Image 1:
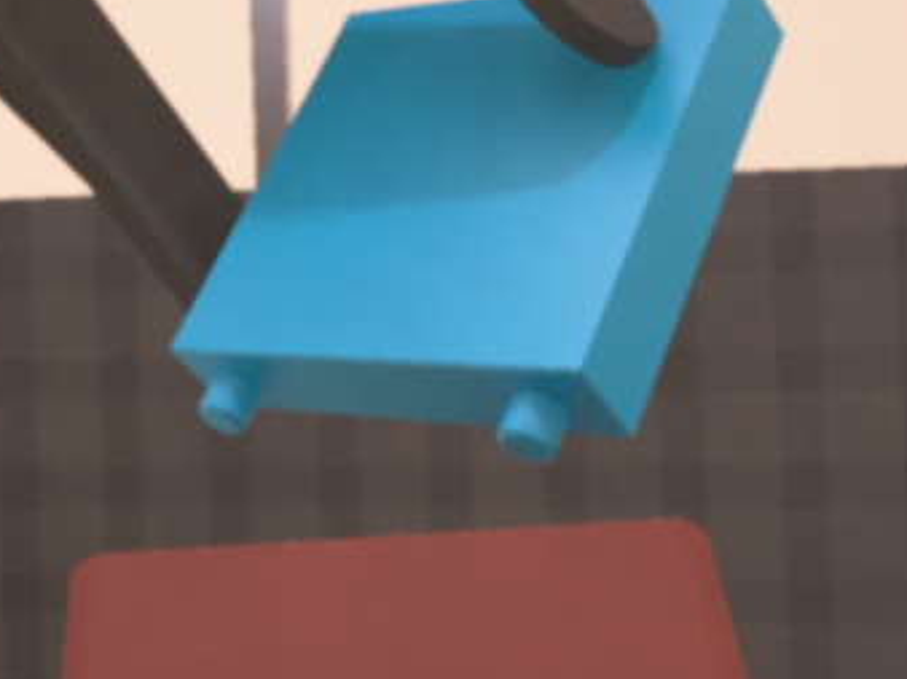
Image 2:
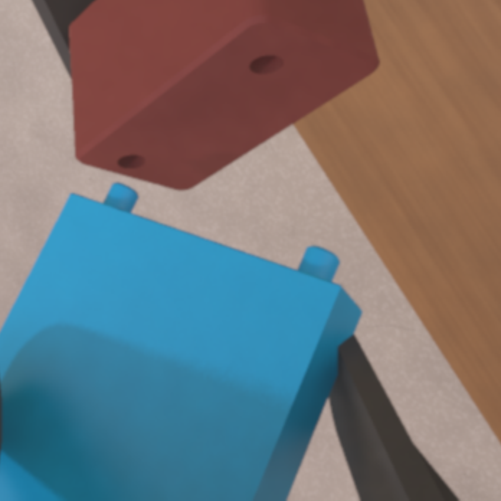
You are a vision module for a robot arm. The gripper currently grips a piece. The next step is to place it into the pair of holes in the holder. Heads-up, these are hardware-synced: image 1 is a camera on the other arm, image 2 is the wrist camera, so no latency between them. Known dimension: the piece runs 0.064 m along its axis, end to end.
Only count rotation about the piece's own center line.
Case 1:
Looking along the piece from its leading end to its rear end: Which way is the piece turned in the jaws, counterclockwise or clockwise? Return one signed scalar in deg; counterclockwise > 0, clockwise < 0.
-28
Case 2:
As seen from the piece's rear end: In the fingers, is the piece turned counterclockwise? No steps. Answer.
yes
